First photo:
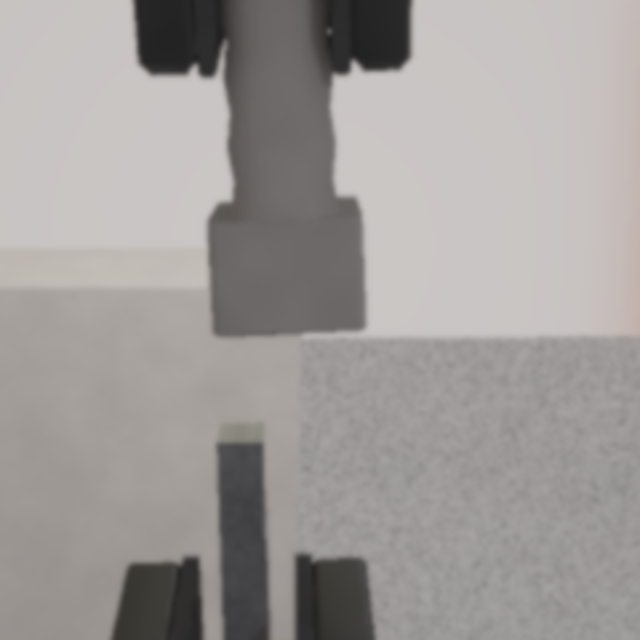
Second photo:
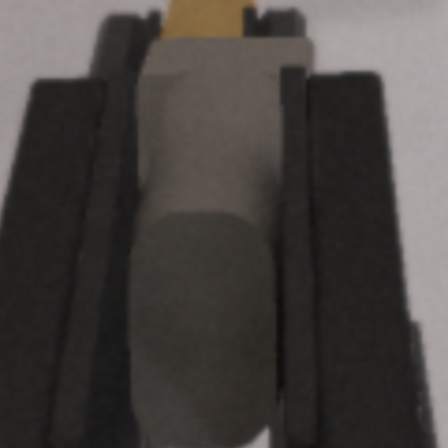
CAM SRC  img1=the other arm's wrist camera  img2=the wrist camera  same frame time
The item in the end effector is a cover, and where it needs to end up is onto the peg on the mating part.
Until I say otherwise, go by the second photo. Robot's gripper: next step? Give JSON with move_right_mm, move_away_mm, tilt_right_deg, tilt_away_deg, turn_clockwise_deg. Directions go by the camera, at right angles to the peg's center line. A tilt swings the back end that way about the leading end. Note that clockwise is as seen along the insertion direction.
{"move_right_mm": -3.0, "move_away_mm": 8.3, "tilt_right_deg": 1, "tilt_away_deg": 0, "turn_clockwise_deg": -1}

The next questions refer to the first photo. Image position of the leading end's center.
(291, 316)

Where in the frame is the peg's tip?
(241, 432)

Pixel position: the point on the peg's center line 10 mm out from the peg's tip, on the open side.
(237, 311)

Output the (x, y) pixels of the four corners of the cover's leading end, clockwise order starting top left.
(223, 302), (360, 296), (368, 332), (211, 338)

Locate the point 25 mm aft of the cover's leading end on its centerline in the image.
(276, 22)

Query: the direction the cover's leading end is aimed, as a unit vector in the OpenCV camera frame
[0.05, 0.99, 0.16]

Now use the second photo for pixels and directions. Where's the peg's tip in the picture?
(187, 194)

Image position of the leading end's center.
(234, 129)

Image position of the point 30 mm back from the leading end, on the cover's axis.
(208, 296)

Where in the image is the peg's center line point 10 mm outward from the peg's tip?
(180, 242)

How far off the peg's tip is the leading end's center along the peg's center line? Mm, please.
7.8 mm

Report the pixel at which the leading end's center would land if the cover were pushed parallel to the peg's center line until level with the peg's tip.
(236, 97)

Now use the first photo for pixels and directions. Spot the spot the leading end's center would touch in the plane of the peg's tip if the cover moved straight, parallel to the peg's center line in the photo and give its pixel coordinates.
(293, 404)
